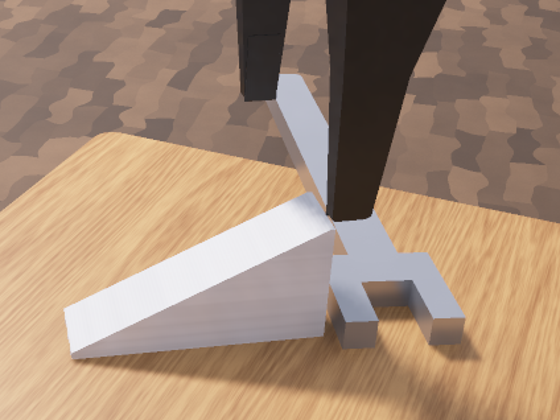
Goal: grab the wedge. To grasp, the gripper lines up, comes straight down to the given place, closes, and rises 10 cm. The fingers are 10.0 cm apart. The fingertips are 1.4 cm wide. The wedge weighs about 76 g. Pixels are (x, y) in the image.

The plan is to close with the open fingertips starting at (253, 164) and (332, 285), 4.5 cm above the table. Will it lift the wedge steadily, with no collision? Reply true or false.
true
